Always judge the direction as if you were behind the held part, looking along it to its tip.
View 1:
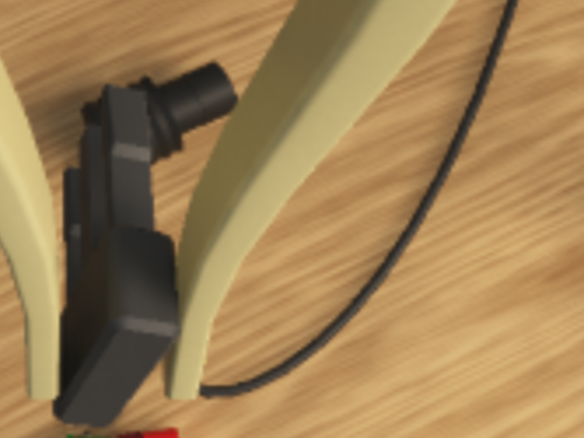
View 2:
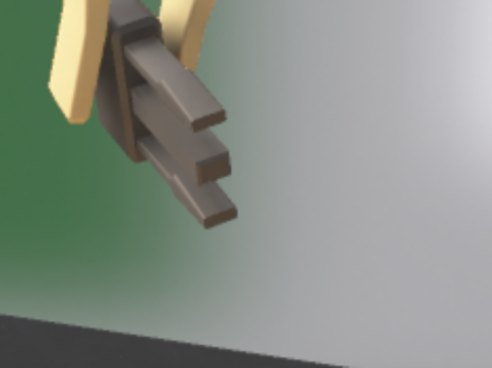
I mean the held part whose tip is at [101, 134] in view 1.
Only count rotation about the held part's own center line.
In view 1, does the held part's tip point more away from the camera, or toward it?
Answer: Away
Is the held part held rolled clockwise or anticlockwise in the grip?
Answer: Clockwise
